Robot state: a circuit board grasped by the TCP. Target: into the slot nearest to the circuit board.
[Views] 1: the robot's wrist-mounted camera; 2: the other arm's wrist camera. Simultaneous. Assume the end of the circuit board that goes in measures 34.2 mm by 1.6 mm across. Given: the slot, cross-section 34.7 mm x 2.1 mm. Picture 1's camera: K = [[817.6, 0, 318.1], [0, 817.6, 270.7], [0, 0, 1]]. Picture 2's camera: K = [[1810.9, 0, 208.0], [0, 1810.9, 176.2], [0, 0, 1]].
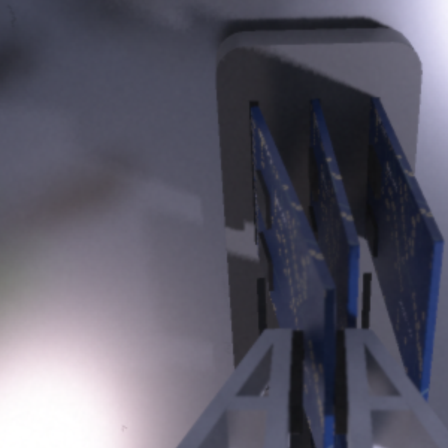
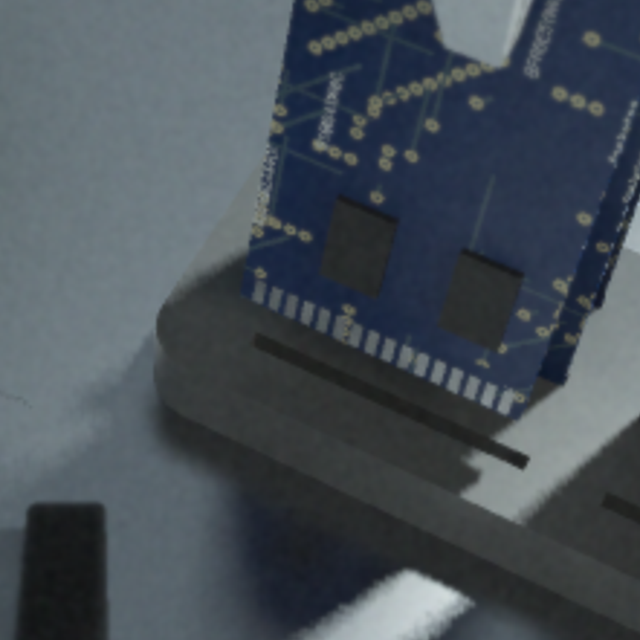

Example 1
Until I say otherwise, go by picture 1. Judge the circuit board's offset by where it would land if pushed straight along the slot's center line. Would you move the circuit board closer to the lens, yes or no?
No
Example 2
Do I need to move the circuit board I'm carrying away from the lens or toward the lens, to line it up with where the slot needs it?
I need to move it away from the lens.
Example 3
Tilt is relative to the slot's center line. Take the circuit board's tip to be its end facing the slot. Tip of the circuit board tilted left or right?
Left
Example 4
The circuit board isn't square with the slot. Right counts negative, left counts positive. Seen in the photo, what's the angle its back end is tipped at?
-7°
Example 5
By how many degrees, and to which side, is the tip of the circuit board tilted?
7° to the left
